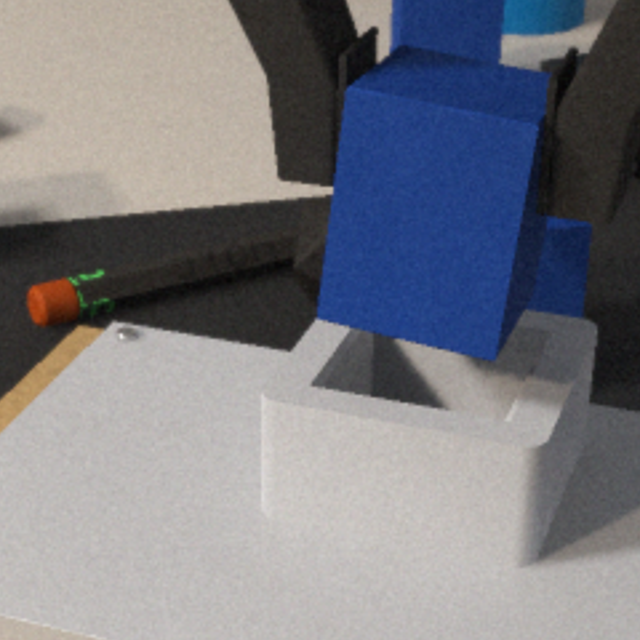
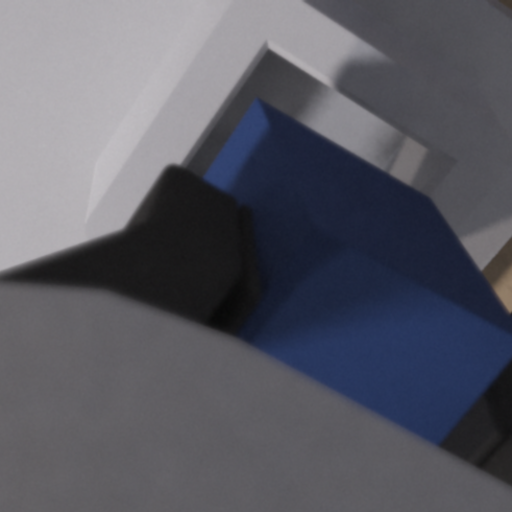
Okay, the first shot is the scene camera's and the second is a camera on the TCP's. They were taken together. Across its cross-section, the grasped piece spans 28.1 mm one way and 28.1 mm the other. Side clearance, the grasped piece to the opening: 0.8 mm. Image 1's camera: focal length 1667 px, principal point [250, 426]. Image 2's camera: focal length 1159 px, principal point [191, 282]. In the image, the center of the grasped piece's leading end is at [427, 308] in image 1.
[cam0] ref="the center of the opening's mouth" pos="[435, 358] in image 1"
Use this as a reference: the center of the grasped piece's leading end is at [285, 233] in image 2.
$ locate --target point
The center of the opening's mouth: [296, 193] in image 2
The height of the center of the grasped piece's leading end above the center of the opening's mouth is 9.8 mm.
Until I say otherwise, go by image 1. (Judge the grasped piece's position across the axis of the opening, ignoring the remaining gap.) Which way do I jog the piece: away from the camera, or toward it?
away

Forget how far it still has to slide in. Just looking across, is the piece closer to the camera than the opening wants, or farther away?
closer

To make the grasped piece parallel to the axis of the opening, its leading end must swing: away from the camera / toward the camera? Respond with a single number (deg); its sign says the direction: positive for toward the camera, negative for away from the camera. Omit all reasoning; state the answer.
-3

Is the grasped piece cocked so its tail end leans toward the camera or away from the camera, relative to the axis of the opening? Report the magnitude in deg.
away, 3°

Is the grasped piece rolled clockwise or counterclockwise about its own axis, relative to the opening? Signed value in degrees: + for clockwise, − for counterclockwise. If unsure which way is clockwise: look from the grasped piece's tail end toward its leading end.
0

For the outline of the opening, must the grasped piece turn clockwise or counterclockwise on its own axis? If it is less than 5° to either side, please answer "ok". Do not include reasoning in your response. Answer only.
ok
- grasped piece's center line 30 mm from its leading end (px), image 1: [457, 126]
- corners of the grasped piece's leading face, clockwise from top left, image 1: [368, 260], [532, 297], [494, 363], [316, 320]
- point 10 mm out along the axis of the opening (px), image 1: [438, 302]
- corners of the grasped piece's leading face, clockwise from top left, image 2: [256, 96], [429, 196], [310, 354], [140, 270]
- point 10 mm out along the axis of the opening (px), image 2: [302, 225]
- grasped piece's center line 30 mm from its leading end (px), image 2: [332, 352]
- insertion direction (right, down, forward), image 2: [0.00, -0.49, 0.87]
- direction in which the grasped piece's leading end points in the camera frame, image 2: [-0.11, -0.48, 0.87]
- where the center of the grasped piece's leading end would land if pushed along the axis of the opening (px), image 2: [280, 201]
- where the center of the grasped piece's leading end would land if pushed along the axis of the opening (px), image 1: [424, 363]
